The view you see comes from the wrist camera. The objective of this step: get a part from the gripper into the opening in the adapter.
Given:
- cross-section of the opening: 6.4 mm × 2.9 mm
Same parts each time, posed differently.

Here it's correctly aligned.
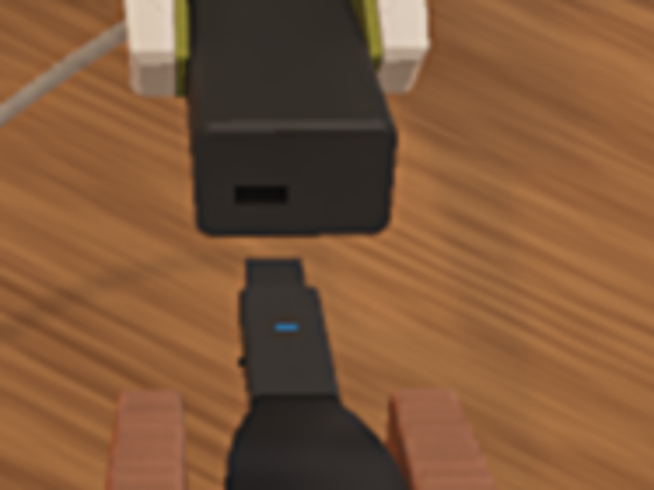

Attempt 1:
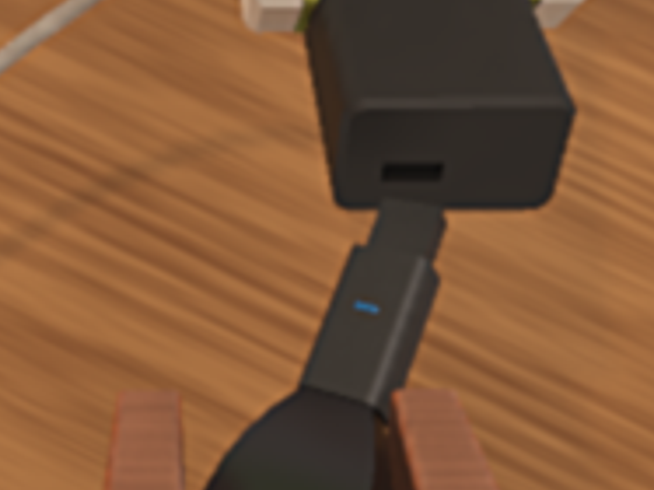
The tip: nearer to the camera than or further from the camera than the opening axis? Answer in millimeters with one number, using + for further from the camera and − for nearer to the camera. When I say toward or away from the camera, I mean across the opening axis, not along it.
-1.4

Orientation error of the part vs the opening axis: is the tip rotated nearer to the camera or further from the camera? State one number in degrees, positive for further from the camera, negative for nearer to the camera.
-11

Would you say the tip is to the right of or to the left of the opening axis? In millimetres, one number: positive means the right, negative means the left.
-0.5
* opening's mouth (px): [412, 172]

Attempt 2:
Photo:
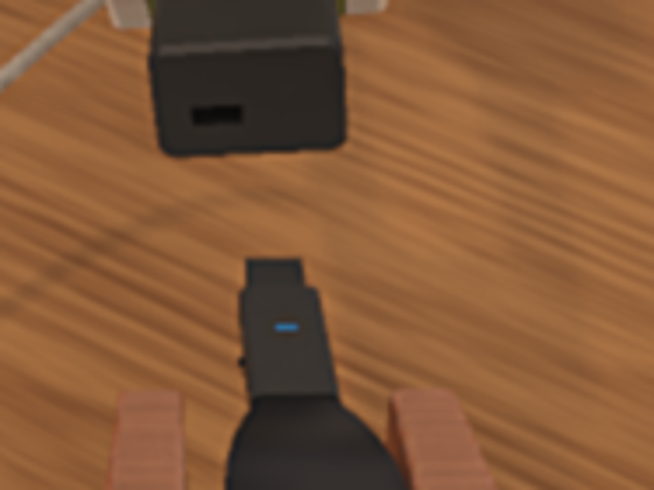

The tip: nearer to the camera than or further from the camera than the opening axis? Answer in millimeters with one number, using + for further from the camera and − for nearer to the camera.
5.6

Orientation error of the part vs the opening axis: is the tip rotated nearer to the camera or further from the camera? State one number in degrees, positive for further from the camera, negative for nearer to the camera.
2

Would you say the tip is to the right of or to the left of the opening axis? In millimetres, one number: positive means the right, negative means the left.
6.1
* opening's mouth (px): [217, 115]

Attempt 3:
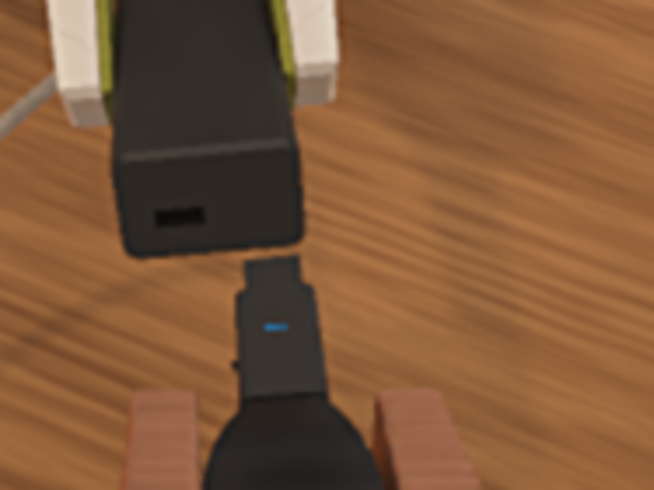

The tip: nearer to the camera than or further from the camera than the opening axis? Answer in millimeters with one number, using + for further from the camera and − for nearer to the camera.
-6.4

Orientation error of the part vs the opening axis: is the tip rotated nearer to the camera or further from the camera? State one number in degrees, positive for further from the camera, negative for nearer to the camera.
0

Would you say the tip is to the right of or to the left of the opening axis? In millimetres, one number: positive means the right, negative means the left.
10.2
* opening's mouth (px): [179, 217]

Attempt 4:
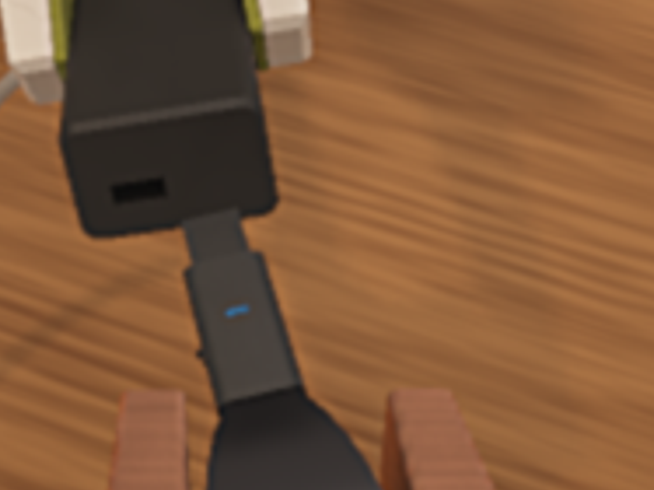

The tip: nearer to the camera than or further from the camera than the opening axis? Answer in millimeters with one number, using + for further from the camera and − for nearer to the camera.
-3.3

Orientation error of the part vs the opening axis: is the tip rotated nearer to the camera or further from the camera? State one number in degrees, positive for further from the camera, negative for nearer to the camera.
-17

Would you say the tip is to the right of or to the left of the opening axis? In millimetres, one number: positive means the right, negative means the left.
7.7
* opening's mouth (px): [138, 191]

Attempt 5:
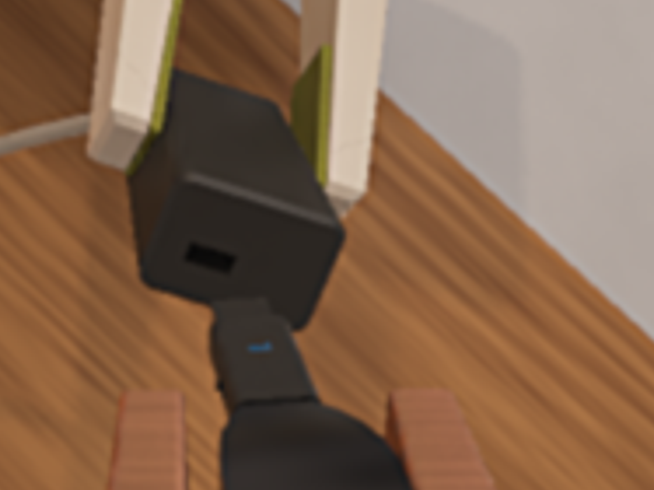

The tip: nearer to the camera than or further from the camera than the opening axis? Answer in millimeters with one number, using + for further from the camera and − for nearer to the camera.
-2.5

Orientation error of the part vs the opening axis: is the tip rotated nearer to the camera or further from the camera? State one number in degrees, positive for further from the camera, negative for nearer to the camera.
-1

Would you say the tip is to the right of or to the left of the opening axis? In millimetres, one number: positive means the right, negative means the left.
1.6
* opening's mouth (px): [209, 258]

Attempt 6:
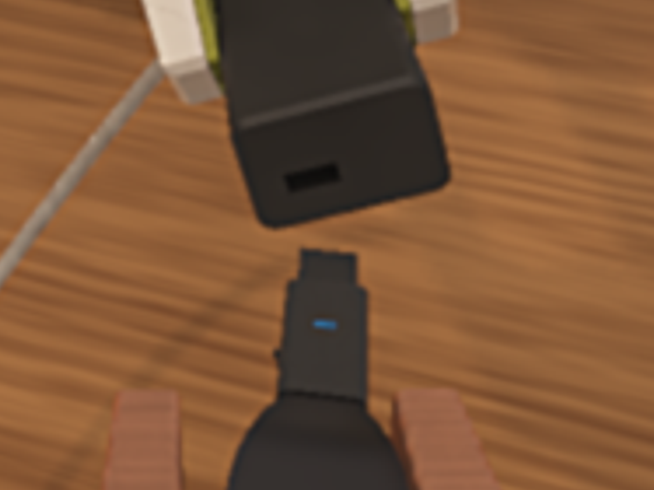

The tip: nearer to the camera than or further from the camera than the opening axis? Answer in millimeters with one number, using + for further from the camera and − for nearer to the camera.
1.3

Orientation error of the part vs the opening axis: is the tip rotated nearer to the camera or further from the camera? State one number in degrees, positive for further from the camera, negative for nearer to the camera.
-1

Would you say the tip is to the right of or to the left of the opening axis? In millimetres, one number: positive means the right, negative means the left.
-0.3
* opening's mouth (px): [312, 178]

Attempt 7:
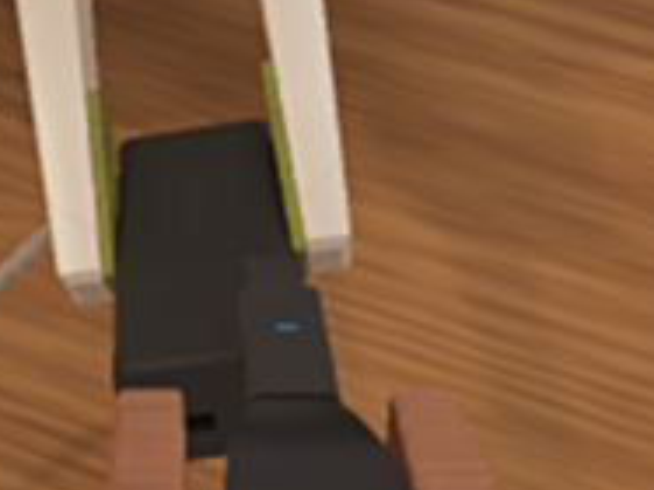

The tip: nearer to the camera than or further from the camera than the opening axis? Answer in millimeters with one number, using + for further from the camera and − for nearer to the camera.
-23.4

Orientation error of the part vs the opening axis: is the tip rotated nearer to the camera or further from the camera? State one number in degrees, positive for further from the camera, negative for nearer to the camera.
0

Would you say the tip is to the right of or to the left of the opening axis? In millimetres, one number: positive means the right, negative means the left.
11.1
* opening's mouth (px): [189, 424]
